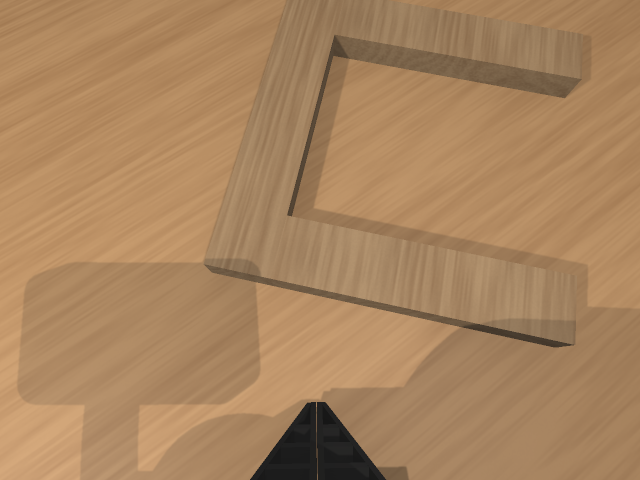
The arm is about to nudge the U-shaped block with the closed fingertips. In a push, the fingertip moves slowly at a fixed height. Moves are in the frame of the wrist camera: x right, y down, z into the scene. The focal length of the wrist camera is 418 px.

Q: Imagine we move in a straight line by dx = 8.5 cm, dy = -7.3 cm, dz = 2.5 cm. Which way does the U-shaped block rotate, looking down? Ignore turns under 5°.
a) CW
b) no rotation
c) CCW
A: c
